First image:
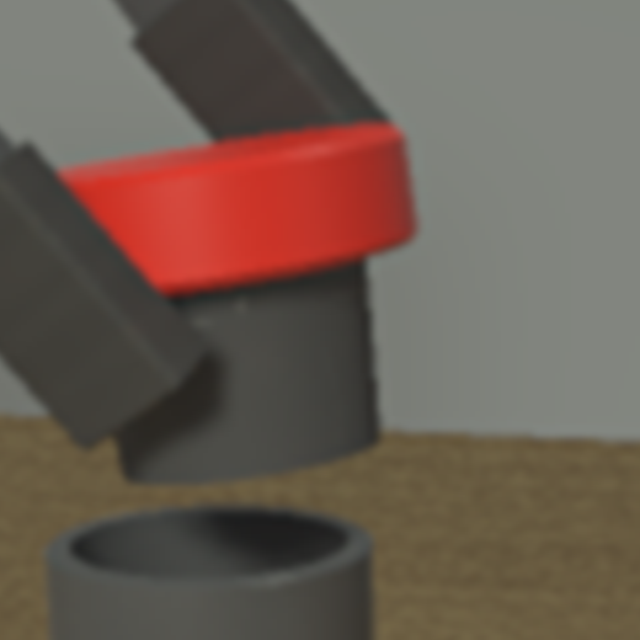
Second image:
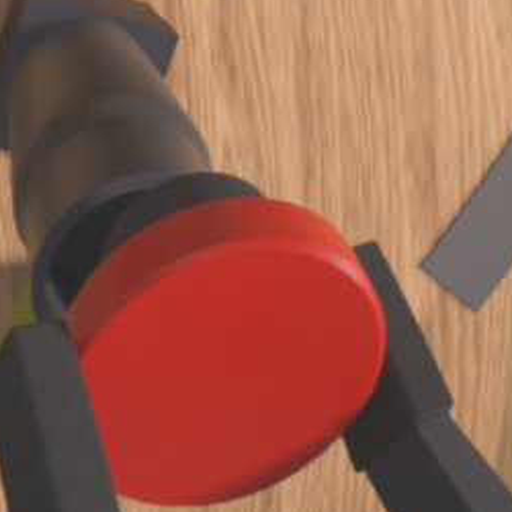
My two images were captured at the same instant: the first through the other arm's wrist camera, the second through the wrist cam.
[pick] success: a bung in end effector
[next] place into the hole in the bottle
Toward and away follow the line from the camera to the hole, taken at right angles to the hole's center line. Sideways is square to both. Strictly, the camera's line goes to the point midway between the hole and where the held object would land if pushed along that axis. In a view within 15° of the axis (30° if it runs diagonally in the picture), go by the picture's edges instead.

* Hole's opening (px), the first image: [209, 542]
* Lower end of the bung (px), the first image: [252, 457]
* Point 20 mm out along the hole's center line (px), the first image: [203, 367]
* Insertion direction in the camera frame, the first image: [0.01, 0.96, 0.27]
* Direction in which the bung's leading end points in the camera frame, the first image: [0.14, 0.97, 0.21]
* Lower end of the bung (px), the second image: [190, 256]
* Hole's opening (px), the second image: [139, 279]
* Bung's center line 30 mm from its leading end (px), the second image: [223, 376]
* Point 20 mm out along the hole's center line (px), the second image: [155, 335]
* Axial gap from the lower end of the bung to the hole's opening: 11.7 mm
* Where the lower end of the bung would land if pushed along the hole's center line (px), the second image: [178, 227]
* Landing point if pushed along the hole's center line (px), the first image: [255, 561]
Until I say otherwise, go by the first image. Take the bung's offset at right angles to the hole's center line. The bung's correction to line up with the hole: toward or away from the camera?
Away
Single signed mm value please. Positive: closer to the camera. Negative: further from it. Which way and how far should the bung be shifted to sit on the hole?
-9.3
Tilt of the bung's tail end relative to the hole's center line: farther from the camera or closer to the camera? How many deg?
Farther, 4 degrees
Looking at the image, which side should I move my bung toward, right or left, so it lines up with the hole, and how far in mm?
Left, 5.1 mm
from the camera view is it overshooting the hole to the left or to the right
to the right
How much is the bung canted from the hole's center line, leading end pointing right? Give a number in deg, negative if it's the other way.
+7
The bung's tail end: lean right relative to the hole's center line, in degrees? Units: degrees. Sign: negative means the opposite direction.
-7
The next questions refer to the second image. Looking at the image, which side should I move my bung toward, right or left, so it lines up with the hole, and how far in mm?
Left, 8.8 mm
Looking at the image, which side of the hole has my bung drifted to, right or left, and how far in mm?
Right, 8.8 mm
